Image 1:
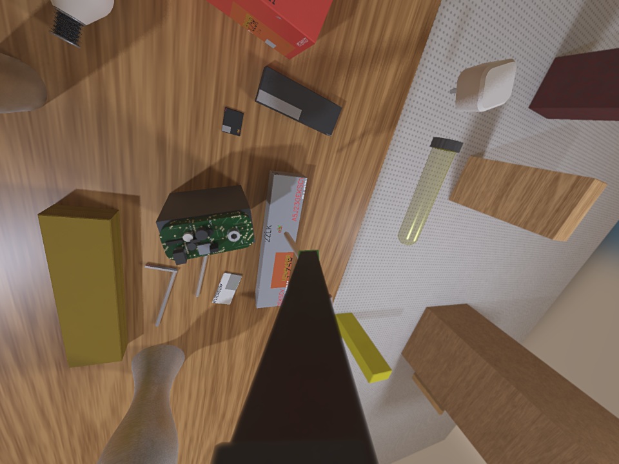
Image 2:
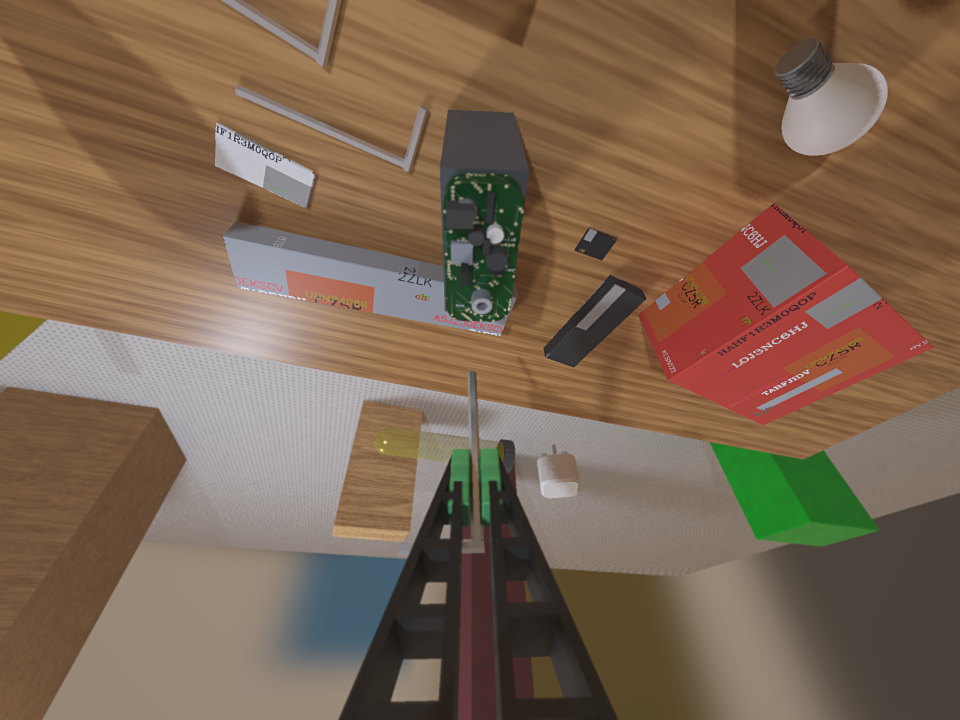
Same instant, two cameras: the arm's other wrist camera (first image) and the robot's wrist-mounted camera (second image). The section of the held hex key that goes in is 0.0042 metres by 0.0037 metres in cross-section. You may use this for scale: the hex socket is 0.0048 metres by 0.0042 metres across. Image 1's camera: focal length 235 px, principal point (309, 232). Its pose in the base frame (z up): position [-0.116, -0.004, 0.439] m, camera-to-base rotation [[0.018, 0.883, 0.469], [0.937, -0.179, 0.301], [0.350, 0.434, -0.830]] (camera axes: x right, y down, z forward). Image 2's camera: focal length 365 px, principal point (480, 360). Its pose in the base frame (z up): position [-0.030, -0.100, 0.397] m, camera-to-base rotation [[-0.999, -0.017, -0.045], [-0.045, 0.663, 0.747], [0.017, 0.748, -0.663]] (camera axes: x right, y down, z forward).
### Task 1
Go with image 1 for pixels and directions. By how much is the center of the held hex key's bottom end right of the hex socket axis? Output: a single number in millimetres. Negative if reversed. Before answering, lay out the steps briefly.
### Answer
Tip at (286, 233), hex socket at (234, 236)
Gap along the axis ≈ 4.9 mm
Pushed straight in, it lands at (284, 231)
Its miss has a component of 48.6 px right
Scale that way ≈ 1.4 px/mm
Offset = 48.6 / 1.4 = 34.7 mm
Answer: 34.7
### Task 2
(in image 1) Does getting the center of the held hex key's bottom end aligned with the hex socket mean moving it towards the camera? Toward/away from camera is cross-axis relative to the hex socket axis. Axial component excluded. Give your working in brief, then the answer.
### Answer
Image 1: tip at (286, 233), hex socket at (234, 236)
Image 2: tip at (471, 373), hex socket at (481, 306)
Let g be the gap along the axis, d the offset away from image 1's camera, and s the offset to the right in image 1
s ≈ 34.8 mm
In image 1 it looks 4.7 mm out along the axis: 0.46 g + 0.87 d - 0.2 s = 4.7
In image 2 it looks 30.7 mm out along the axis: 0.64 g + 0.11 d + 0.76 s = 30.7
Solving: g = 4.8 mm, d = 10.9 mm
Answer: yes
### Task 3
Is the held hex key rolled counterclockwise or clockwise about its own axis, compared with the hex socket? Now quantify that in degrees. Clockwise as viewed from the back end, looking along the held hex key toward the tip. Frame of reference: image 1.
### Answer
Can't tell exactly from this view: probably between 13 degrees clockwise and 16 degrees counterclockwise. I'd look again from closer, or from another side.
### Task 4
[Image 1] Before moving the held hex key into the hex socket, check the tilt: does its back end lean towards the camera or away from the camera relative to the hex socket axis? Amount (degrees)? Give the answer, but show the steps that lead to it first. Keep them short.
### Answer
Tip at (286, 233)
20 mm back along its center line: (294, 246)
If it were straight, that would be at (294, 247)
The difference has a component of 0.6 px towards the camera
At about 1.24 px/mm, that's 0.6 / 1.24 = 0.5 mm
Its back end leans asin(0.5 / 20) = 1° that way, so its tip points away from the camera
Answer: 1 degree towards
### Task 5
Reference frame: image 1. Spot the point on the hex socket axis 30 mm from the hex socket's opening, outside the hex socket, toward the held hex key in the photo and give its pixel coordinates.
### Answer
(238, 258)
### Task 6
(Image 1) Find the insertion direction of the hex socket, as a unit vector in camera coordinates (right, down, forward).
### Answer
[-0.35, -0.43, 0.83]
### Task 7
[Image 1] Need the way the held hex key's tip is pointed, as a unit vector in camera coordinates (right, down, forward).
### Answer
[-0.35, -0.41, 0.84]
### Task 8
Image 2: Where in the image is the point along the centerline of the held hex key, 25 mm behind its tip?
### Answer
(473, 418)
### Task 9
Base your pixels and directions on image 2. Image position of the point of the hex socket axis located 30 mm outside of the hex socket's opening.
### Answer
(483, 362)
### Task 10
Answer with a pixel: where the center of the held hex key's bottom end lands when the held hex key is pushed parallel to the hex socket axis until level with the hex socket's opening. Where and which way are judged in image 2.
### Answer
(471, 365)
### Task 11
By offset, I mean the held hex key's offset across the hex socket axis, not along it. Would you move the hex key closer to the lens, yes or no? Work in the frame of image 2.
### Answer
Yes
